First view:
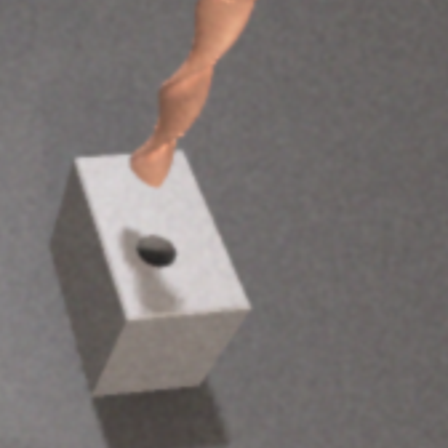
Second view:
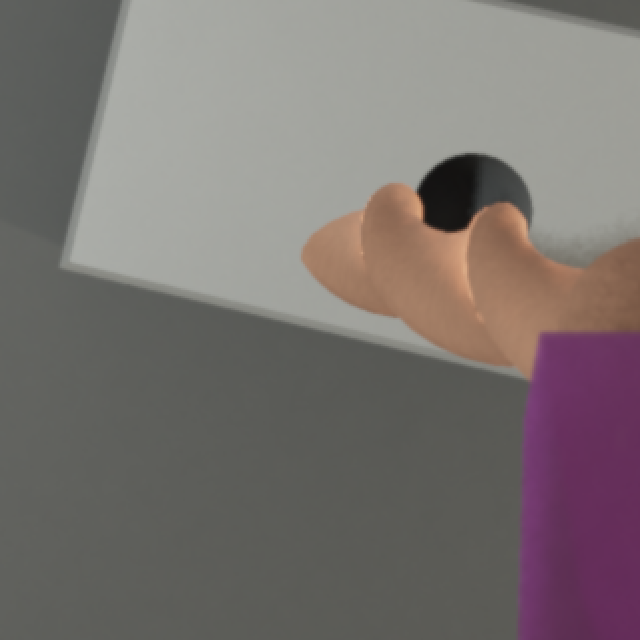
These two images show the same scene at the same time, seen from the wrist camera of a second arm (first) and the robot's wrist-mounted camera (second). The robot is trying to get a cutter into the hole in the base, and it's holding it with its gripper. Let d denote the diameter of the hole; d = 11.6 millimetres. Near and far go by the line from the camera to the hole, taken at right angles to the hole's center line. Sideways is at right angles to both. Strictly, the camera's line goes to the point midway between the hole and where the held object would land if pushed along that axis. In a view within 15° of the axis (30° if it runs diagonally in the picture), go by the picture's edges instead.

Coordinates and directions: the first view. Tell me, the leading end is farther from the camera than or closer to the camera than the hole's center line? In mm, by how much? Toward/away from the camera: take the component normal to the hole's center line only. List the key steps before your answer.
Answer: Leading end at (144, 174), hole at (156, 251)
Gap along the axis ≈ 19.7 mm
Pushed straight in, it lands at (127, 218)
Its miss has a component of 19.9 px farther from the camera
Scale that way ≈ 2.61 px/mm
Offset = 19.9 / 2.61 = 7.6 mm
So: farther, 7.6 mm

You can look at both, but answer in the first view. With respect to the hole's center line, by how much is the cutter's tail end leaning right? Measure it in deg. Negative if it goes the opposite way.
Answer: 3

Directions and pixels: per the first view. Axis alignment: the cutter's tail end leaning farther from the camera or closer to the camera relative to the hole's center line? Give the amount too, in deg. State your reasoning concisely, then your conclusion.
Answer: Leading end at (144, 174)
50 mm back along its center line: (205, 46)
If it were straight, that would be at (201, 29)
The difference has a component of 13.2 px closer to the camera
At about 2.74 px/mm, that's 13.2 / 2.74 = 4.8 mm
Its tail end leans asin(4.8 / 50) = 6° that way, so its leading end points farther from the camera
So: closer, 6°

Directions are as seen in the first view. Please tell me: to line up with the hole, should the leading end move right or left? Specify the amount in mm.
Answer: right, 11.3 mm
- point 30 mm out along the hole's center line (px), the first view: (188, 183)
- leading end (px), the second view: (360, 239)
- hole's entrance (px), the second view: (472, 211)
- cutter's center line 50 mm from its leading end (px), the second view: (547, 301)
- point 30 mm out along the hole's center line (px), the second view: (542, 220)
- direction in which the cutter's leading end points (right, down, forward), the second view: [0.00, -0.05, 1.00]
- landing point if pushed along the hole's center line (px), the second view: (333, 231)

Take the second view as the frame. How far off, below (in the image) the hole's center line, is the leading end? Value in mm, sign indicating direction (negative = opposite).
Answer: 2.0

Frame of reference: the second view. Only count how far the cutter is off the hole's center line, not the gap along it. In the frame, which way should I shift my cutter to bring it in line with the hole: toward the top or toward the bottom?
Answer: top
